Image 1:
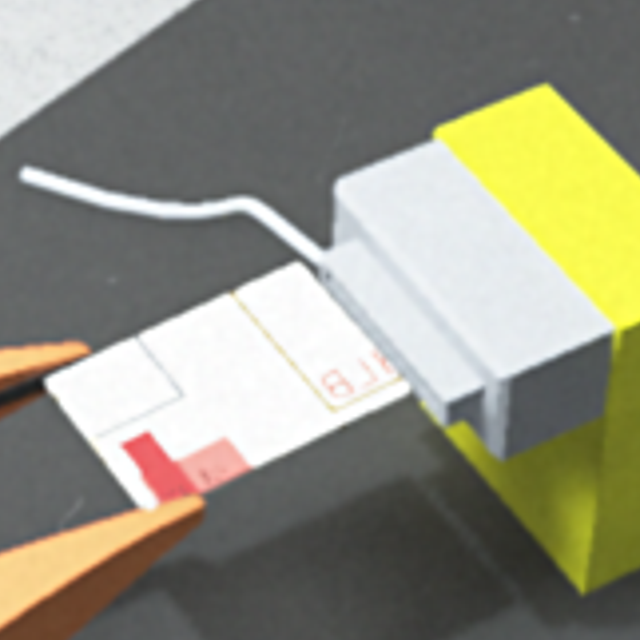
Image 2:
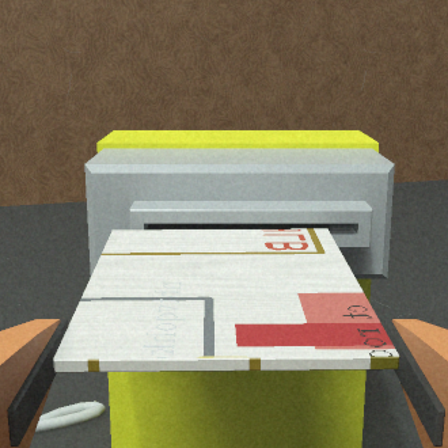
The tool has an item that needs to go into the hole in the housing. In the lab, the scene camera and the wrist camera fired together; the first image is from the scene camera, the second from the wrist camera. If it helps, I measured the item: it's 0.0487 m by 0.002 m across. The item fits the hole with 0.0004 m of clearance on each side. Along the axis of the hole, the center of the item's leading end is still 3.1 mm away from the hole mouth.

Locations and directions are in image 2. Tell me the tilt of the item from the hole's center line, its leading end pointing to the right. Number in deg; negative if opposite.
-1
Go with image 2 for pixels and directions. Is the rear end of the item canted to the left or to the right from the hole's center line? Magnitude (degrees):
right, 1°
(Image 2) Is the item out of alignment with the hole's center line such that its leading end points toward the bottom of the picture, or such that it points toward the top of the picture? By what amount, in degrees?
up, 2°
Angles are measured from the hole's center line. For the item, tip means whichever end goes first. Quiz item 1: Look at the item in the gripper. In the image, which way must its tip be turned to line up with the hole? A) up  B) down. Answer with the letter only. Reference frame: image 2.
B
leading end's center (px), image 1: [354, 327]
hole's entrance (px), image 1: [381, 340]
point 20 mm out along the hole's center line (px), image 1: [307, 371]
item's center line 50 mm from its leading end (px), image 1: [170, 414]
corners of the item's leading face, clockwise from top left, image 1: [299, 263], [410, 388], [410, 394], [299, 269]
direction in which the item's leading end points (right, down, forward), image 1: [0.84, -0.44, 0.32]
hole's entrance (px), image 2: [251, 229]
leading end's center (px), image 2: [220, 233]
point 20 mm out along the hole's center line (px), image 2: [254, 251]
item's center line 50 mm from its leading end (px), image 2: [224, 314]
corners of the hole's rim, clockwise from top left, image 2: [143, 223], [358, 223], [357, 235], [144, 235]
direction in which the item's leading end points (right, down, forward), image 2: [-0.02, -0.32, 0.95]
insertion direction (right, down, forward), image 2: [0.00, -0.28, 0.96]
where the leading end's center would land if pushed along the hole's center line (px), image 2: [220, 230]
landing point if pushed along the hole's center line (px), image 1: [365, 322]
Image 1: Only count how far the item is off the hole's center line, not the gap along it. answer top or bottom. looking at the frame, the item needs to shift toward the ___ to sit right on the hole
bottom
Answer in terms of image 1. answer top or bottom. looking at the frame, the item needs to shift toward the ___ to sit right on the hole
bottom
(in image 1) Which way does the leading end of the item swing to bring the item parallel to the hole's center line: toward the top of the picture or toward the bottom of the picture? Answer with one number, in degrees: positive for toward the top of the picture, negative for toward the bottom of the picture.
-2
